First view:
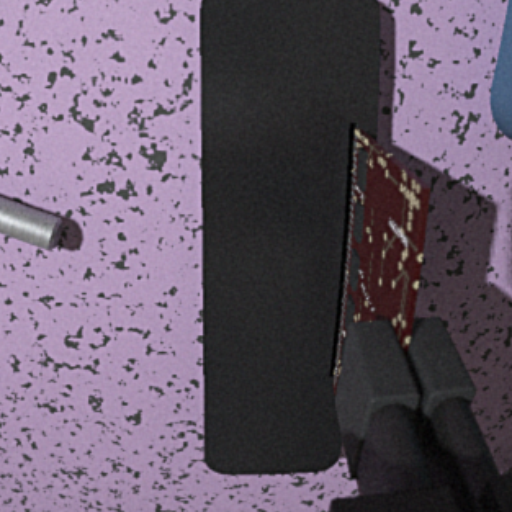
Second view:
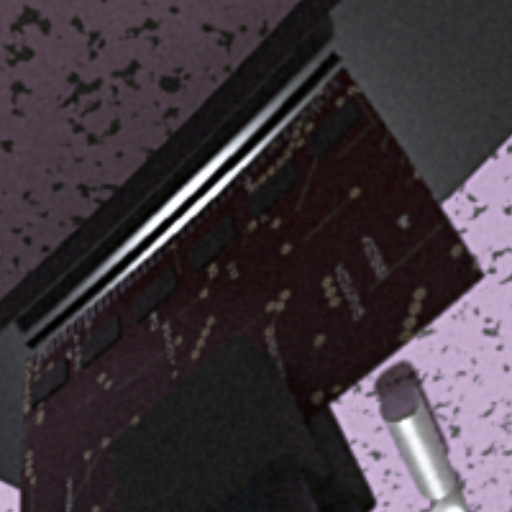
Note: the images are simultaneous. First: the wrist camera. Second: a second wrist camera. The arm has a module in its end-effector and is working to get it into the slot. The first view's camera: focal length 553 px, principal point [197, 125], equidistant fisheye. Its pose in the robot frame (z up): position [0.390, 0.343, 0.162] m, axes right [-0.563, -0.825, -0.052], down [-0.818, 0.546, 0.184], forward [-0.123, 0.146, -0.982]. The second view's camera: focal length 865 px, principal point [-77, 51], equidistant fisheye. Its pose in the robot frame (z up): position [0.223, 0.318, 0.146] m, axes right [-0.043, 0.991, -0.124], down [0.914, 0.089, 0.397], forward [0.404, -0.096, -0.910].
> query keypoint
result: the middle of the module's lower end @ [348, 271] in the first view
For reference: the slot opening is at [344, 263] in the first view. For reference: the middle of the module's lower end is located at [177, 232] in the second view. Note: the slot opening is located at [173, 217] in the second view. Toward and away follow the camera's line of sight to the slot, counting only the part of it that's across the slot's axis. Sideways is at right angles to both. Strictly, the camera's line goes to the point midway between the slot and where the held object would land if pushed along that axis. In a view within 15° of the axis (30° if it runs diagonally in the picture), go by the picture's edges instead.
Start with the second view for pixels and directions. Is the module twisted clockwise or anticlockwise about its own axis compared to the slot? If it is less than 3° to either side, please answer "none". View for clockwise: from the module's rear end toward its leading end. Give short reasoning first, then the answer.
Across its leading end, its midline runs from [35, 357] to [337, 76]
Matched to the slot, that would run from [35, 357] to [337, 76]
So it's rolled about 0°
Answer: none

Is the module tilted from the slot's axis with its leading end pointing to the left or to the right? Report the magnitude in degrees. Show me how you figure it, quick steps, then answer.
Leading end at [177, 232]
30 mm back along its center line: [200, 344]
If it were straight, that would be at [200, 343]
The difference has a component of 0.5 px to the right
At about 6.44 px/mm, that's 0.5 / 6.44 = 0.1 mm
Its rear end leans asin(0.1 / 30) = 0° that way
Answer: 0°

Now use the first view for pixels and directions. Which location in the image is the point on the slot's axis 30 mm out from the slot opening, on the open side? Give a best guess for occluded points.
[367, 312]

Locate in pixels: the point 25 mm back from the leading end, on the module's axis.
[366, 312]

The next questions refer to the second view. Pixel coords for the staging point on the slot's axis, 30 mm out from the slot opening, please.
[195, 323]

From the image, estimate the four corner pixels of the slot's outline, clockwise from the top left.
[29, 341], [327, 58], [334, 65], [37, 345]

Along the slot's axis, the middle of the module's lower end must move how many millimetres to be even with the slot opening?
5.0 mm

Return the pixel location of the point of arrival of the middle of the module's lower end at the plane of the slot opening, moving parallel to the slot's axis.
[174, 217]

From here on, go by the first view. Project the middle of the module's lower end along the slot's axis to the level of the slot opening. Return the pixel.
[344, 264]

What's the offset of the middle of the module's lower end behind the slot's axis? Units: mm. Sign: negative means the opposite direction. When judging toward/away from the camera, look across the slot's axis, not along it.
0.1

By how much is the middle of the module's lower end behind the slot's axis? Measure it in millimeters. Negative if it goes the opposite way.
0.1
